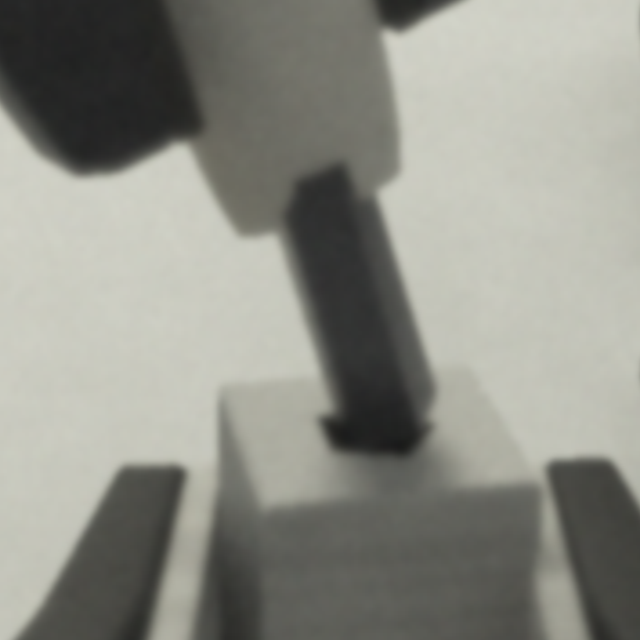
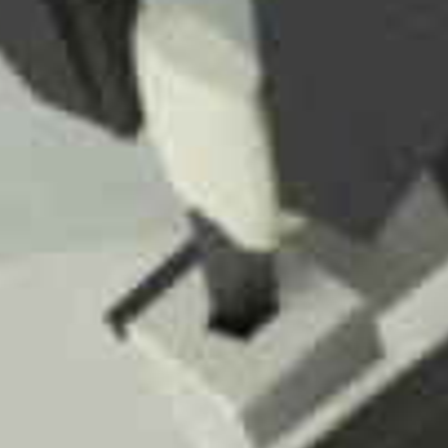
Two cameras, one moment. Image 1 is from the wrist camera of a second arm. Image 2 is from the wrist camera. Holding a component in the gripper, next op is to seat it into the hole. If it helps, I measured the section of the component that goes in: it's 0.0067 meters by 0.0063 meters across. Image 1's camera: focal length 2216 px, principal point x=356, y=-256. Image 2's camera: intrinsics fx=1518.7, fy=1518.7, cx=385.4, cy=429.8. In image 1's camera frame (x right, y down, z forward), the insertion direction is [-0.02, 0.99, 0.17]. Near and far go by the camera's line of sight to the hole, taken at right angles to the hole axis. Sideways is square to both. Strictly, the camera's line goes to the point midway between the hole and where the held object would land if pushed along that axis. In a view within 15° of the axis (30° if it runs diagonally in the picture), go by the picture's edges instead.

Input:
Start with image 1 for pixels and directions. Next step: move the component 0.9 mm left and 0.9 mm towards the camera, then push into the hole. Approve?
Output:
Not yet. That move goes the wrong way. Swing the component's tail end 17.3 deg right and 4.2 deg away from the camera, pivoting on its leading end. Roll it 5.7 deg clockwise, as seen from its tail end. Move the component 0.9 mm left and 0.9 mm away from the camera. Then slide it straight in.
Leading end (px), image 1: x=388, y=418
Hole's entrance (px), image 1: x=374, y=429
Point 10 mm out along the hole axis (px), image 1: x=378, y=277
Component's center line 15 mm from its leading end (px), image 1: x=320, y=202
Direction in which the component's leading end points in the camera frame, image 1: [0.28, 0.93, 0.22]
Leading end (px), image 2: x=243, y=291
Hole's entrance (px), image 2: x=242, y=310
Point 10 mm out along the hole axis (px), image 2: x=209, y=240
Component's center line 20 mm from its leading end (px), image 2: x=221, y=179
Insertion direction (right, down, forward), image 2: [0.22, 0.56, 0.80]
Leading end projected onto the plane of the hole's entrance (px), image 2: x=246, y=300
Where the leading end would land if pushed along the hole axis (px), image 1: x=388, y=437
